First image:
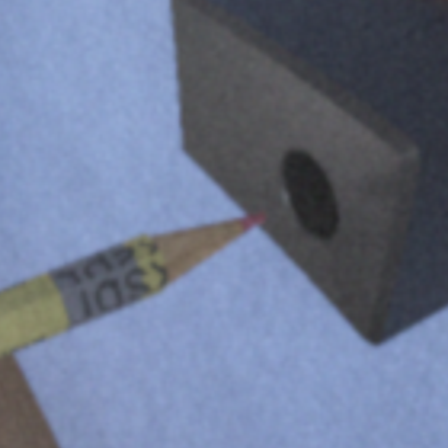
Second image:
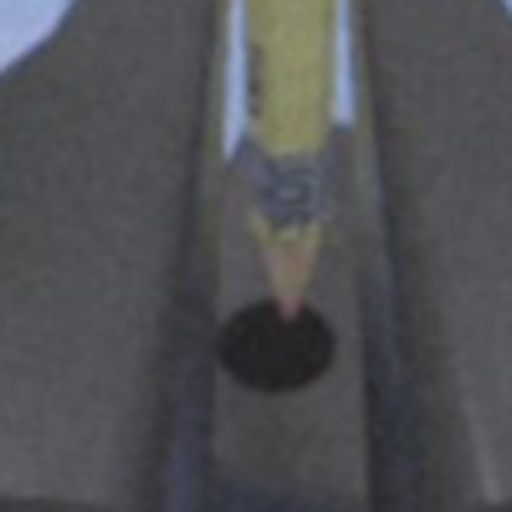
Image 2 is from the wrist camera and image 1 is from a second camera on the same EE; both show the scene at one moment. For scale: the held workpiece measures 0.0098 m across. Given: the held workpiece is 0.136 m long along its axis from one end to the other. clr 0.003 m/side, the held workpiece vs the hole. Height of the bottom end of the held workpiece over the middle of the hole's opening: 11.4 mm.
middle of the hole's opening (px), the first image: (308, 196)
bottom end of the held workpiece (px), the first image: (264, 215)
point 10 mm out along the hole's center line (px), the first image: (261, 216)
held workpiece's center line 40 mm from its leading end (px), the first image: (40, 308)
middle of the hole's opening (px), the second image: (276, 343)
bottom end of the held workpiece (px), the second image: (289, 317)
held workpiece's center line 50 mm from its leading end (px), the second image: (289, 40)
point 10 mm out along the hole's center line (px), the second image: (275, 302)
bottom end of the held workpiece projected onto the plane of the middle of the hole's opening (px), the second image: (289, 363)
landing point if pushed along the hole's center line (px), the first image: (318, 192)

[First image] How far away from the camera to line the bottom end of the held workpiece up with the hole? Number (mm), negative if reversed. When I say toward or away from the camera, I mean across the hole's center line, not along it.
3.8

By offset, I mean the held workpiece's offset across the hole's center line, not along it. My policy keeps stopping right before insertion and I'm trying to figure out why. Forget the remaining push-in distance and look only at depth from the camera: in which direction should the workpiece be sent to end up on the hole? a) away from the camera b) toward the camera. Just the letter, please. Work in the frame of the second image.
a

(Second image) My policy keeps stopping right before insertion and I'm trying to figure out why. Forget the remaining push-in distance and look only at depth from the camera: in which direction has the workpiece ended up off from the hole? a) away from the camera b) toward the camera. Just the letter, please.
b
